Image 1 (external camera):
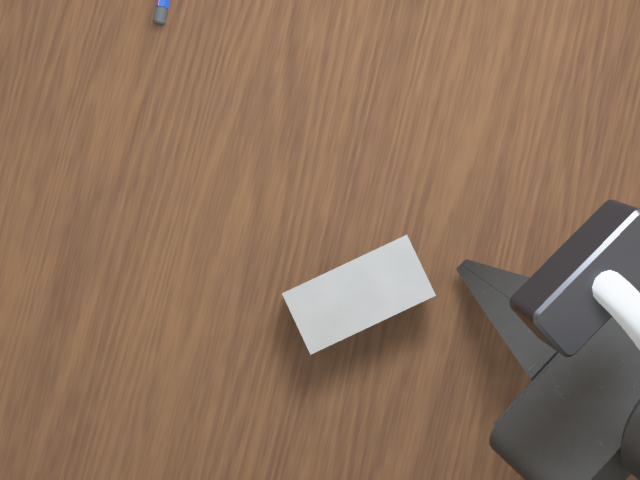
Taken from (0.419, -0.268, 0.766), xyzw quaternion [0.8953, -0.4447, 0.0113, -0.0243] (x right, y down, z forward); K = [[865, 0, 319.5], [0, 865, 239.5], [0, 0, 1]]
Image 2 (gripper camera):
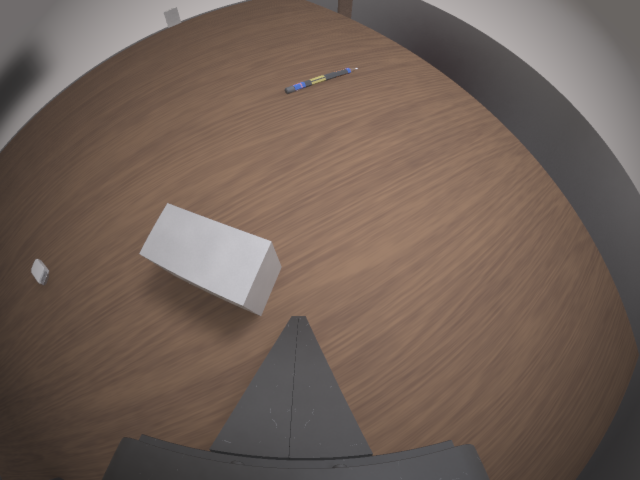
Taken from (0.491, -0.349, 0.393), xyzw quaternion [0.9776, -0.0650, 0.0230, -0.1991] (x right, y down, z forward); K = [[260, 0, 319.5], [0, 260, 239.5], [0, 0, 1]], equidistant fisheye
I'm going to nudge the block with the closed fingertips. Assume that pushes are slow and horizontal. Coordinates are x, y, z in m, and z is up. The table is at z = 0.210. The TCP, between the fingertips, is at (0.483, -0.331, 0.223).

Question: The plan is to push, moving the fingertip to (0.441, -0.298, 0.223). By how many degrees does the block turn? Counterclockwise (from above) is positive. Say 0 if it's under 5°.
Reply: 0

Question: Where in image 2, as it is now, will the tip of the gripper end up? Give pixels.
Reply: (234, 277)

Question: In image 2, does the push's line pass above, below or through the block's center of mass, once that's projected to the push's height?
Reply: Through it

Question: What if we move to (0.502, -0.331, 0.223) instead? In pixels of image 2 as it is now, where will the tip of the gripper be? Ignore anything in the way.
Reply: (328, 315)
